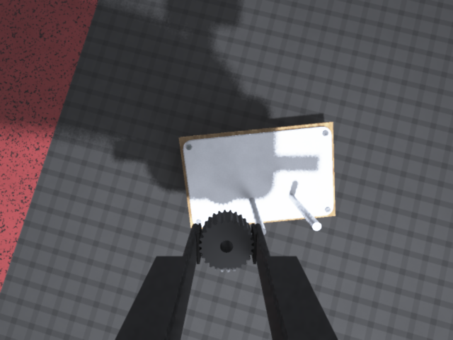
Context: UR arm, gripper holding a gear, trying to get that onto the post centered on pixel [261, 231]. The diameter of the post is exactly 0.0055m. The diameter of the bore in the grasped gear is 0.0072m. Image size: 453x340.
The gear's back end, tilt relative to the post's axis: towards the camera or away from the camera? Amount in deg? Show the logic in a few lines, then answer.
Leading end at [226, 233]
10 mm back along its center line: [226, 239]
If it were straight, that would be at [226, 240]
The difference has a component of 0.4 px towards the camera
At about 1.6 px/mm, that's 0.4 / 1.6 = 0.2 mm
Its back end leans asin(0.2 / 10) = 1° that way, so its leading end points away from the camera
So: towards, 1 deg

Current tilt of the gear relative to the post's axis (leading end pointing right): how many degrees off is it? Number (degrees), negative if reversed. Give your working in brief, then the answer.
Leading end at [226, 233]
10 mm back along its center line: [226, 239]
If it were straight, that would be at [226, 240]
The difference has a component of 0.1 px right
At about 1.71 px/mm, that's 0.1 / 1.71 = 0.1 mm
Its back end leans asin(0.1 / 10) = 1° that way, so its leading end points left
So: -1

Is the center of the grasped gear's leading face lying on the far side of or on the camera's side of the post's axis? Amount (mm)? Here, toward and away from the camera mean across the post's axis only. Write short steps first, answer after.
Leading end at [226, 233], post at [261, 231]
Gap along the axis ≈ 1.9 mm
Pushed straight on, it lands at [226, 231]
Its miss has a component of 5.4 px towards the camera
Scale that way ≈ 1.5 px/mm
Offset = 5.4 / 1.5 = 3.6 mm
So: camera's side, 3.6 mm

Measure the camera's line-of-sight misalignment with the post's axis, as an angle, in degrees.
25 deg

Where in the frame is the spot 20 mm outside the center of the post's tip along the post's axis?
[266, 246]
